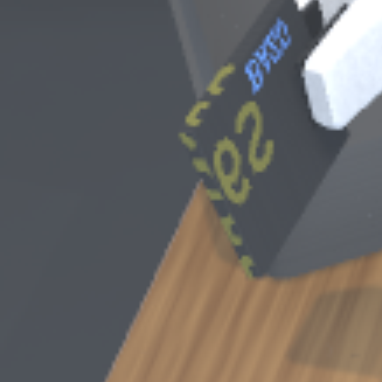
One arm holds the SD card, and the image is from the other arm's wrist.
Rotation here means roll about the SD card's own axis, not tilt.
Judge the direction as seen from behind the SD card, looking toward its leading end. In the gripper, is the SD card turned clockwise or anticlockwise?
Clockwise
